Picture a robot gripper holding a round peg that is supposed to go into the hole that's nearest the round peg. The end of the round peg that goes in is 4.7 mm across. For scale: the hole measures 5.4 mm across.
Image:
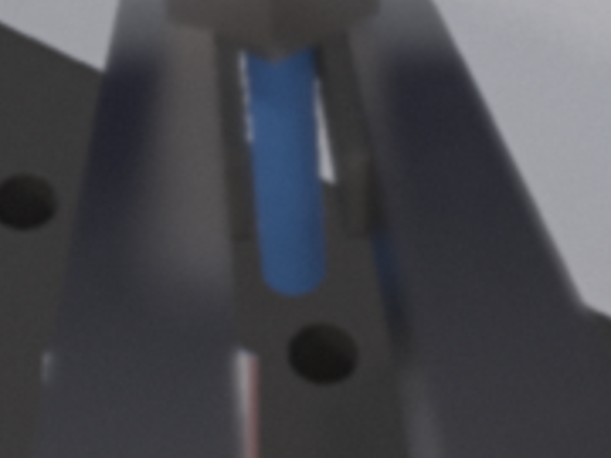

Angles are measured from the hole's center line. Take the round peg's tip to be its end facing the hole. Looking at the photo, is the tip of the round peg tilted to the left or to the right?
To the right.
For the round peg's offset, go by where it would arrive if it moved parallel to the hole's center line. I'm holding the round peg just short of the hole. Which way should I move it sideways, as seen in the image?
Right.
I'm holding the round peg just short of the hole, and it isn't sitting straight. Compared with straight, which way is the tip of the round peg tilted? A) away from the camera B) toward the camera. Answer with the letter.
B
